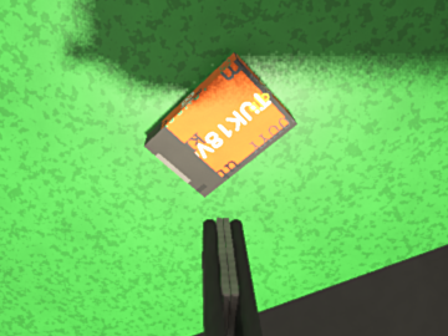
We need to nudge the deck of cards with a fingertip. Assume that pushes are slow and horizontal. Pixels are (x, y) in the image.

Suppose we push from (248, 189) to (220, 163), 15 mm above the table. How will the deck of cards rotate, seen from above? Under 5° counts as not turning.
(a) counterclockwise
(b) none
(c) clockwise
c
